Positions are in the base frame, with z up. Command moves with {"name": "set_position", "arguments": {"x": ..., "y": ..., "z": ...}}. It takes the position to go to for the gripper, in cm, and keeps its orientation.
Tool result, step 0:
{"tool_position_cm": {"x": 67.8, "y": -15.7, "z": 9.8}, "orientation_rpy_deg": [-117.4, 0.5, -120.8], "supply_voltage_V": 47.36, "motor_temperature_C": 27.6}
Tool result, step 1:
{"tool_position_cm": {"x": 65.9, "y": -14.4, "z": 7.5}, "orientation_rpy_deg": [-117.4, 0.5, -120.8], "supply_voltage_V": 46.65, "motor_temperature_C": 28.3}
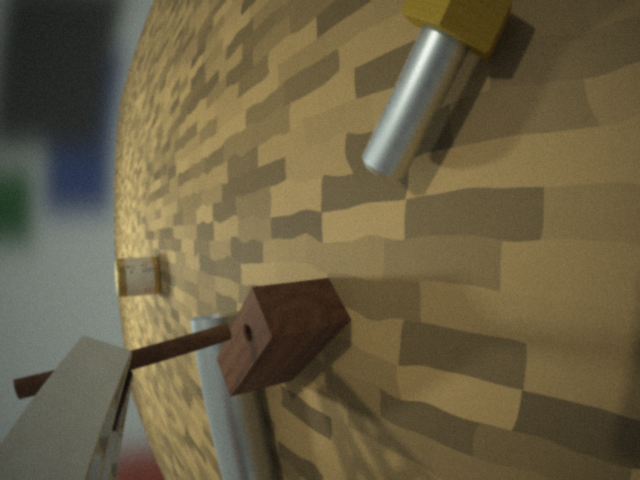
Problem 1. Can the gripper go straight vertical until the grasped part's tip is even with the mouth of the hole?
{"name": "set_position", "arguments": {"x": 65.9, "y": -14.4, "z": 6.7}}
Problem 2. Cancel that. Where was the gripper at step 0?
{"x": 67.8, "y": -15.7, "z": 9.8}
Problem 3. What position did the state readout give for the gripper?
{"x": 65.9, "y": -14.4, "z": 7.5}
